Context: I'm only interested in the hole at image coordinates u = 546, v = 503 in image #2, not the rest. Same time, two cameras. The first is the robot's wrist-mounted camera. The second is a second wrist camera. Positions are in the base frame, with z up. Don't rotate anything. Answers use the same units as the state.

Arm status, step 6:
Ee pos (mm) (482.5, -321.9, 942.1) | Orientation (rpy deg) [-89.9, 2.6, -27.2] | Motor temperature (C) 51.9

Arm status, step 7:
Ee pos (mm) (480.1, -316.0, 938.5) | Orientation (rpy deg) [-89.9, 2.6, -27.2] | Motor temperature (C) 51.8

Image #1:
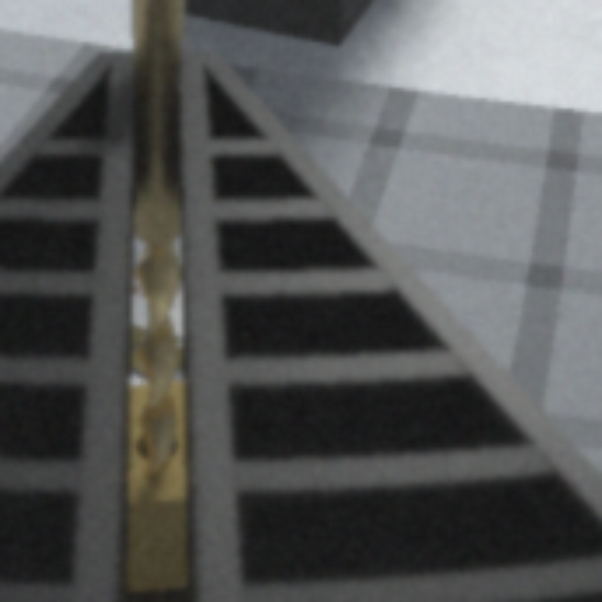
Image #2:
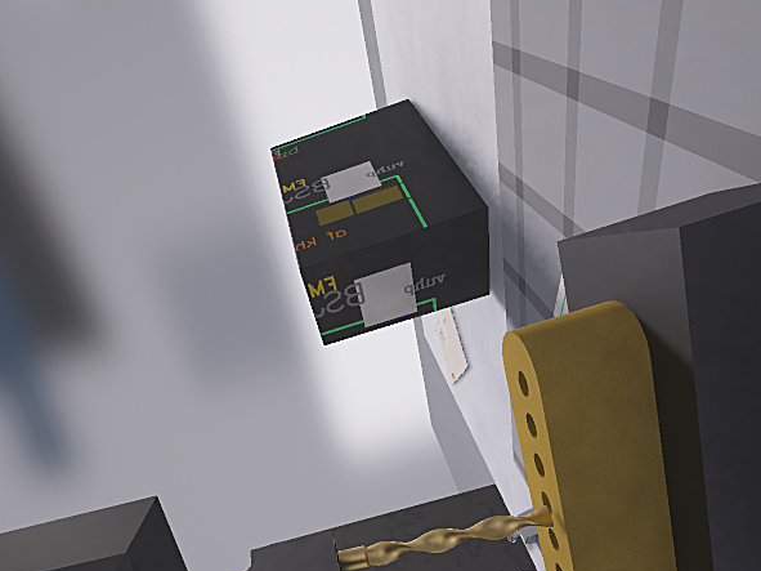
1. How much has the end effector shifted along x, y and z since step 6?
(-2.4, 5.9, -3.6)
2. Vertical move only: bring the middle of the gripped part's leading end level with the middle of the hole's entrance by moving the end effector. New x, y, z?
(480.1, -316.0, 937.3)
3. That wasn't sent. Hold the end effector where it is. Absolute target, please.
(480.1, -316.0, 938.5)
